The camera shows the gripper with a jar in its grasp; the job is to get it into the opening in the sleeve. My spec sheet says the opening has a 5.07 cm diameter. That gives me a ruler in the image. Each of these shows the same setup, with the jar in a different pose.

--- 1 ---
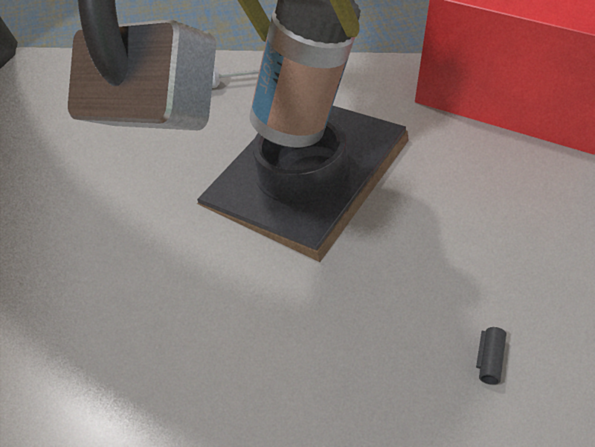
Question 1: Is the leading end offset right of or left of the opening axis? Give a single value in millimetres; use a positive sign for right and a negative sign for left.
-6.7
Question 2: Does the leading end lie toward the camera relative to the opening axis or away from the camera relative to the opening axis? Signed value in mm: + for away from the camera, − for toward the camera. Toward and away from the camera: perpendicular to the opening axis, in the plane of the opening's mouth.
-2.5
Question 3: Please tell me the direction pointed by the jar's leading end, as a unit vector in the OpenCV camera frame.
[-0.23, 0.69, 0.69]

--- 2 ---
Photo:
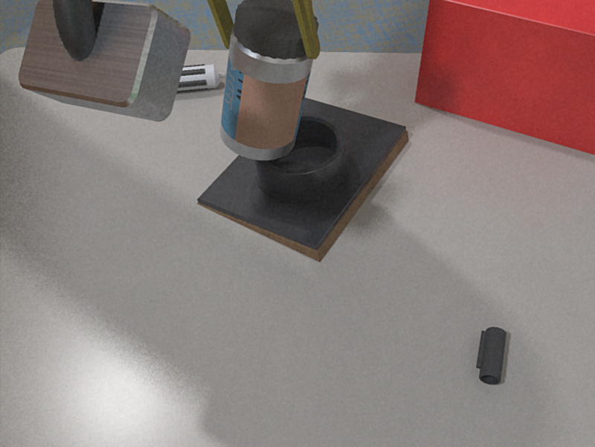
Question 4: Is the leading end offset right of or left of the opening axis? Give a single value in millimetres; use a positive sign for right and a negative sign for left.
-26.4
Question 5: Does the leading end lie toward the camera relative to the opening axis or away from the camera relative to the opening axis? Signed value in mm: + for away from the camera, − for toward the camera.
-4.1
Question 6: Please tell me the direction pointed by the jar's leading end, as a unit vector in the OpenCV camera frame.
[-0.18, 0.68, 0.71]

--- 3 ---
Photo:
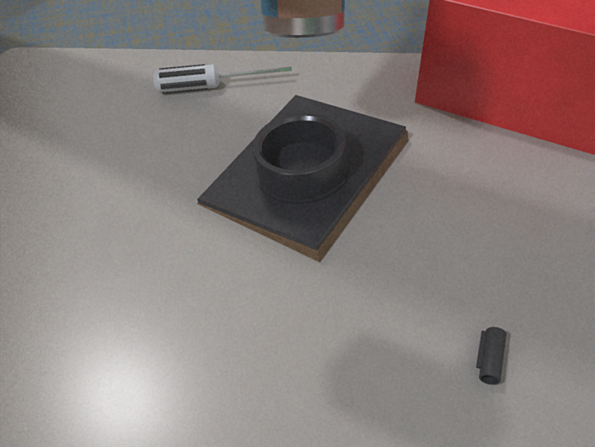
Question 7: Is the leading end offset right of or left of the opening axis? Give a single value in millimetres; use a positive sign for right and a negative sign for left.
11.3
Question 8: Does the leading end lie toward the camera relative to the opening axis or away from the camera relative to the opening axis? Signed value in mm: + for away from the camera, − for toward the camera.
13.7
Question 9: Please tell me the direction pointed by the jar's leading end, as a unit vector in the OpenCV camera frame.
[0.03, 0.89, 0.46]

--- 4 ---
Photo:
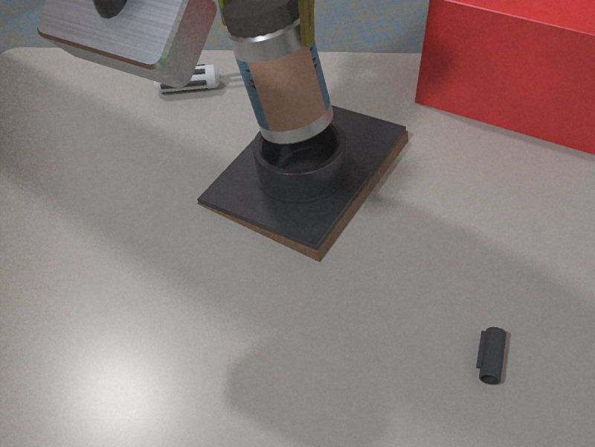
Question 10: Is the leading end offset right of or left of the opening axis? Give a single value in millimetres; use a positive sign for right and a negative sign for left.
0.7
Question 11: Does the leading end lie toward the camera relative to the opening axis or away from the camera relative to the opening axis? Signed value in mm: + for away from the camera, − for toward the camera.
3.9
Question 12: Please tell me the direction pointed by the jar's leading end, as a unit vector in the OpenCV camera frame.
[0.25, 0.74, 0.62]

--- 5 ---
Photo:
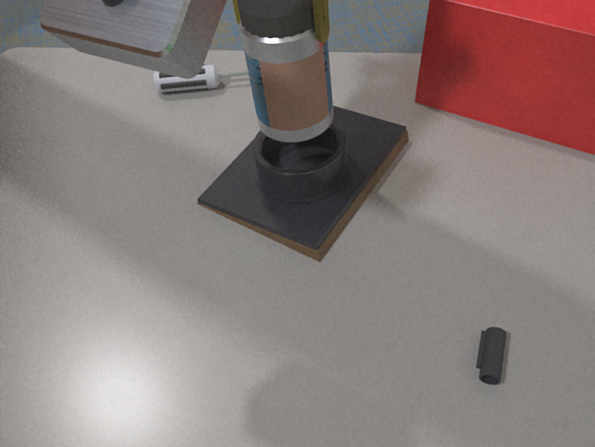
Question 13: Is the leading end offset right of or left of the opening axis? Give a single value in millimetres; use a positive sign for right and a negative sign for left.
0.0
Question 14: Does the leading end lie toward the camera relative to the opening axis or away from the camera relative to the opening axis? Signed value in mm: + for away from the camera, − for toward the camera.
0.0
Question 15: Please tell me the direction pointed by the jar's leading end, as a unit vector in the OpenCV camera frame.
[0.11, 0.67, 0.74]

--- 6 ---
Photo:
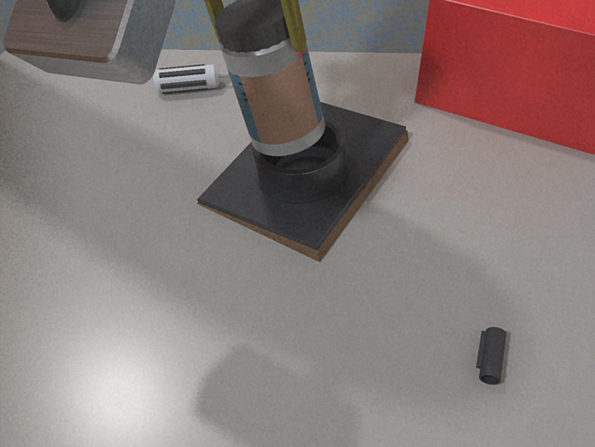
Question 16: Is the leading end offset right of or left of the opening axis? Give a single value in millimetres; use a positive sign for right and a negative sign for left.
-5.9
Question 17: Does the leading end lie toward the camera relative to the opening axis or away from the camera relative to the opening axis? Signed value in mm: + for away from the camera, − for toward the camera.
-4.7
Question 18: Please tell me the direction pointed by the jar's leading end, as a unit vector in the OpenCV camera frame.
[0.22, 0.71, 0.67]

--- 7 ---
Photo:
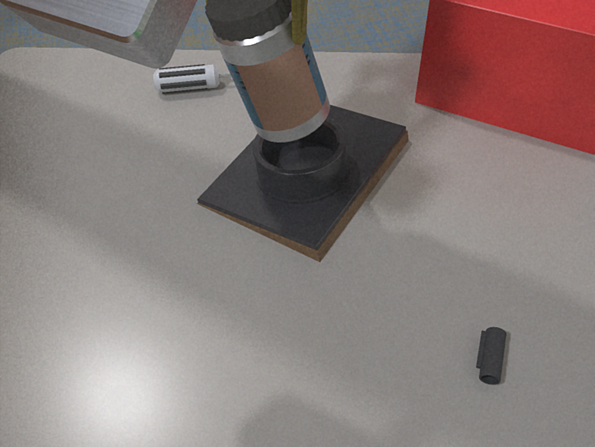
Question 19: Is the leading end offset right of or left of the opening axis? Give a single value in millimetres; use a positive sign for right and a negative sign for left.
-1.7
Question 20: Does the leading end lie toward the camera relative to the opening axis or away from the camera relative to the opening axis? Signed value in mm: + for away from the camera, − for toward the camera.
-9.2
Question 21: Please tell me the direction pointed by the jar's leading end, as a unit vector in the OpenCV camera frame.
[0.29, 0.63, 0.72]

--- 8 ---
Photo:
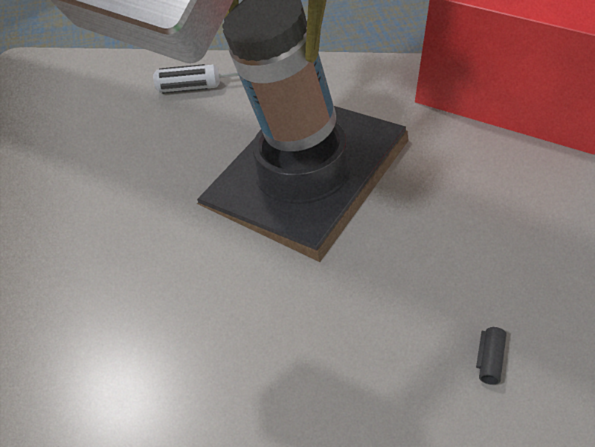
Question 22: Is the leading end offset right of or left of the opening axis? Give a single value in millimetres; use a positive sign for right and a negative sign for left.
2.3
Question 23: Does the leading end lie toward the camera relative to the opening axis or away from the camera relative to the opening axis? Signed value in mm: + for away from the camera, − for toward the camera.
2.1
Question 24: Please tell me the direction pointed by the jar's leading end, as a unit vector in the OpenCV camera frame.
[0.25, 0.59, 0.77]
